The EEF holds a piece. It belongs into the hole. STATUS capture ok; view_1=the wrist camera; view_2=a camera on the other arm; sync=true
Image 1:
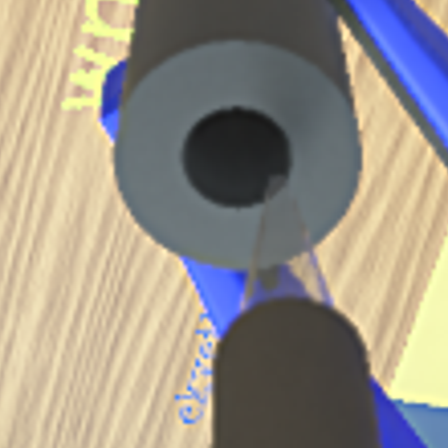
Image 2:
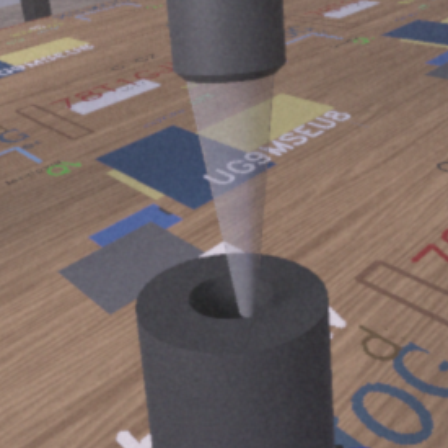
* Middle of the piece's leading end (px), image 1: (279, 184)
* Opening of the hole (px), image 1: (237, 158)
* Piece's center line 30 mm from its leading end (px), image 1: (291, 372)
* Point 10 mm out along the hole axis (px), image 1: (237, 210)
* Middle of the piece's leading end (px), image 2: (248, 312)
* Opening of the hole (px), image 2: (230, 295)
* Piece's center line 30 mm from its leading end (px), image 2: (228, 57)
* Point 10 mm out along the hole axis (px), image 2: (224, 220)
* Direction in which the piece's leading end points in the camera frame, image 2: [0.09, 0.97, 0.22]
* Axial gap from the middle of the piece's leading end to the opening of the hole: 0.2 mm
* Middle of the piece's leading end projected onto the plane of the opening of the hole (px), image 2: (248, 313)
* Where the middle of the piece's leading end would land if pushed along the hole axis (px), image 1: (279, 183)

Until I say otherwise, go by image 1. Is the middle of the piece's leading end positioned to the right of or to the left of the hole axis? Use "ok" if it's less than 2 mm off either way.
Right

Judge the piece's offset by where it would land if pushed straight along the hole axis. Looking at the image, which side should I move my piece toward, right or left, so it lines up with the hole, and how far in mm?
Left, 3.9 mm

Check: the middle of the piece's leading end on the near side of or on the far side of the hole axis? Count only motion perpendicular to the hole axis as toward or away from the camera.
Far side

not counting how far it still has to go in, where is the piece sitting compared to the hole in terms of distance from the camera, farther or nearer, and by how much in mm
farther, 2.8 mm

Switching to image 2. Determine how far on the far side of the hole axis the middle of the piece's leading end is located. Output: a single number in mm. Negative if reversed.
-4.4

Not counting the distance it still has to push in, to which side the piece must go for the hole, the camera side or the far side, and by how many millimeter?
To the far side, 4.4 mm.
